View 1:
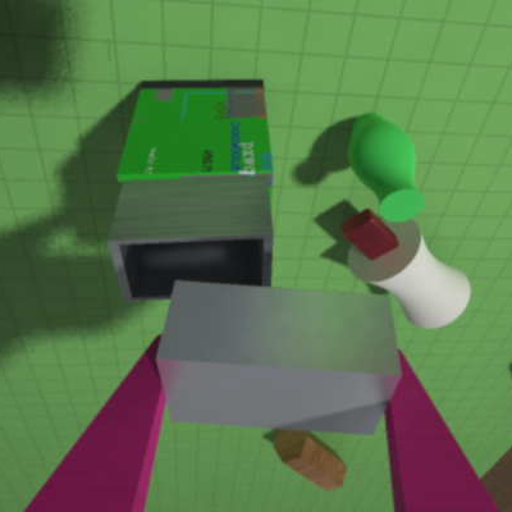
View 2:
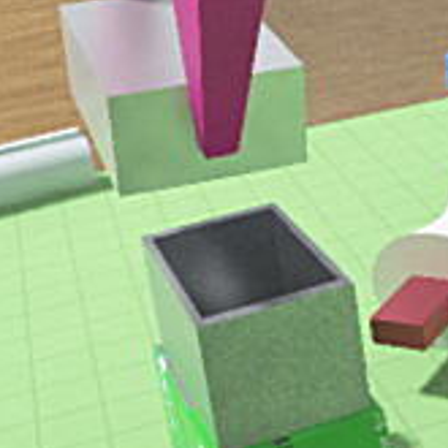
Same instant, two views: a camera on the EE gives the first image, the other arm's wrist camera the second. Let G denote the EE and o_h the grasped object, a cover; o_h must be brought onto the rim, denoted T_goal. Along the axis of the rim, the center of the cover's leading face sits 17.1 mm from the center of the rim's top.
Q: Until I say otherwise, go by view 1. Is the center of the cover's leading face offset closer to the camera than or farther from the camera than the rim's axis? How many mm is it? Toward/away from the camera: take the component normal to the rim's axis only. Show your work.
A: View 1: leading end at (278, 323), rim at (195, 269)
View 2: leading end at (181, 125), rim at (239, 258)
Let g be the gap along the axis, d the offset away from view 1's camera, and s the offset to the right in view 1
s ≈ 19.4 mm
In view 1 it looks 11.3 mm out along the axis: 0.79 g + 0.61 d - 0.06 s = 11.3
In view 2 it looks -5.7 mm across the axis (right is positive): 0.98 d - 0.2 s = -5.7
Solving: g = 17.2 mm, d = -1.9 mm
So: 1.9 mm closer
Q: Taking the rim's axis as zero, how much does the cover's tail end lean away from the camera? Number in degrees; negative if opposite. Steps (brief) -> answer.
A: If it were straight, the cover would be seen about 59° from end-on
It's seen about 61° from end-on
Its tail end leans 61 - 59 = 2° farther from the camera, so its leading end points closer to the camera
So: +2
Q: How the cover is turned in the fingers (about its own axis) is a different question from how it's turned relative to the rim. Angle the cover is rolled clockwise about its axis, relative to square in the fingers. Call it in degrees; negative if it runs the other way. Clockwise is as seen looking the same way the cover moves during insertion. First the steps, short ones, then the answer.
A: Across its leading end, its midline runs from (181, 316) to (376, 330)
Square in the fingers, that would run from (181, 318) to (377, 328)
So it's rolled about 1° clockwise
So: +1
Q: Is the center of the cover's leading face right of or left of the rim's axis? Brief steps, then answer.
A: Leading end at (278, 323), rim at (195, 269)
Gap along the axis ≈ 17.1 mm
Pushed straight on, it lands at (273, 261)
Its miss has a component of 77.9 px right
Scale that way ≈ 4.0 px/mm
Offset = 77.9 / 4.0 = 19.5 mm
So: Right
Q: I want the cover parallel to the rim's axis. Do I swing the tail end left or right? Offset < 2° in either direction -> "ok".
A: Right
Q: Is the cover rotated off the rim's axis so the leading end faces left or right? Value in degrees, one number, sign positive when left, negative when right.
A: -8
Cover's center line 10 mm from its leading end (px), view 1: (276, 369)
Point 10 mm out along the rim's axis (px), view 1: (193, 304)
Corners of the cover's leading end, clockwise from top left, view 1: (175, 279), (389, 294), (365, 360), (185, 348)
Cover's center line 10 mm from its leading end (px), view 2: (175, 69)
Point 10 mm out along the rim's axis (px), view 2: (229, 198)
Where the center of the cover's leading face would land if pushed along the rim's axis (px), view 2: (198, 220)
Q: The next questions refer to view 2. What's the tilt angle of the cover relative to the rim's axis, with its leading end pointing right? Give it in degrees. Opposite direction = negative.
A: -4
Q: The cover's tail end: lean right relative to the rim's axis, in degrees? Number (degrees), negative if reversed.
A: +4
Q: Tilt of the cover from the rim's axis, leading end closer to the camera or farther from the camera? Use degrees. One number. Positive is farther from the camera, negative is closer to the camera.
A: +7
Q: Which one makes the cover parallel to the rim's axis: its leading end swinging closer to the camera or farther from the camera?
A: Closer
